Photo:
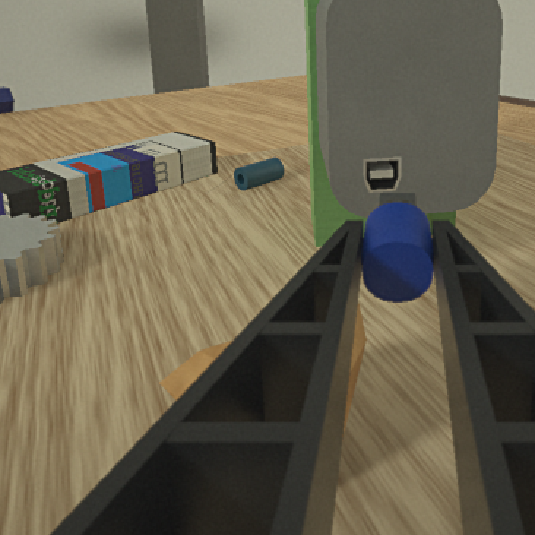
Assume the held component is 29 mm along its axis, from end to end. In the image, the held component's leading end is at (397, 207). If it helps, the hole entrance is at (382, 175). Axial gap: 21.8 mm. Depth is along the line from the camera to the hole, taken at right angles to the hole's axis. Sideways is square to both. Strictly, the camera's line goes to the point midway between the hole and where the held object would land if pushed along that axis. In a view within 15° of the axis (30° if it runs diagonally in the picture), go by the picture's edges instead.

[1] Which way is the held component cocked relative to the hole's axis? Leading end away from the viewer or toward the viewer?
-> Away
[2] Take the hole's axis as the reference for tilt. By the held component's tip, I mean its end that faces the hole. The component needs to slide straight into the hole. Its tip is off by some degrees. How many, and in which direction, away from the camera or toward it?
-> 6 degrees, away from the camera.
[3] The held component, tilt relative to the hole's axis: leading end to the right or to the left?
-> Right
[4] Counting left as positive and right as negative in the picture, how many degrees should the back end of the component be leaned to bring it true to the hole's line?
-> -11°
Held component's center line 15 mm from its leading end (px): (397, 236)
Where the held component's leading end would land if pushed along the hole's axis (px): (380, 176)
